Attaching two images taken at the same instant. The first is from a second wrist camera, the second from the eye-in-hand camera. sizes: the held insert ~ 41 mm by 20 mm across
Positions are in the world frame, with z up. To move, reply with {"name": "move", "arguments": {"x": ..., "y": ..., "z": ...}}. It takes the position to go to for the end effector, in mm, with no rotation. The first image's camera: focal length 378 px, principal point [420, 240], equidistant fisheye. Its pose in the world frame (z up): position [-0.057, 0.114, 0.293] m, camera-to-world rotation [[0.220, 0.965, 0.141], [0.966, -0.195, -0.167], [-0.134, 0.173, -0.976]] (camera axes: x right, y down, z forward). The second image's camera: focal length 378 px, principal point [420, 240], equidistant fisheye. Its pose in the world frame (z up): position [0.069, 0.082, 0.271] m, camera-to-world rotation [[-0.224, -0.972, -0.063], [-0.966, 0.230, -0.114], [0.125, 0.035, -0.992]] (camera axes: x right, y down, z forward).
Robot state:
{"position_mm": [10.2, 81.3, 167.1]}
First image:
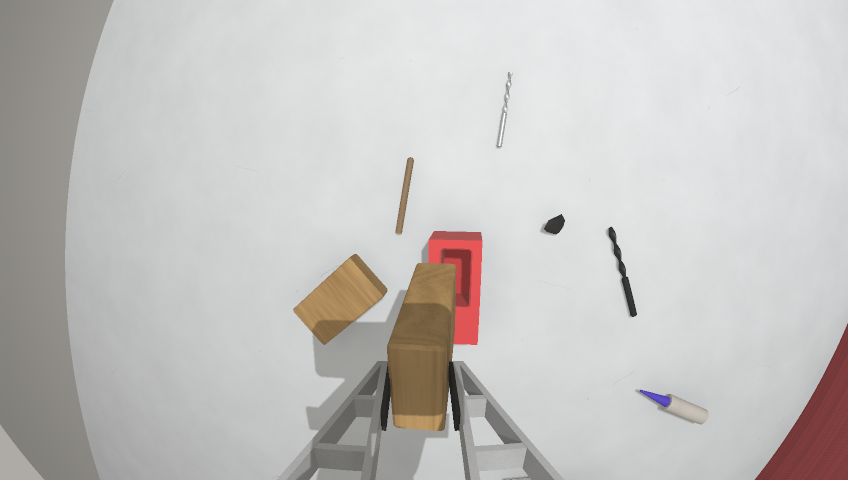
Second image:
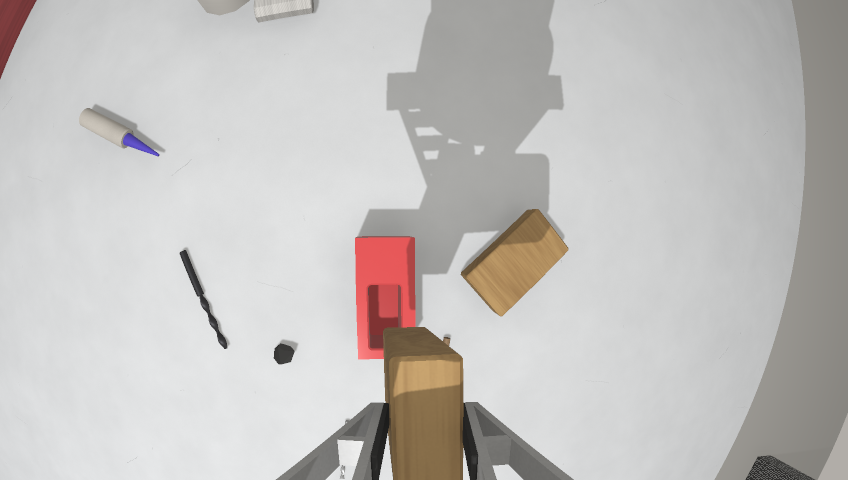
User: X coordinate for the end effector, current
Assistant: 10.2 mm
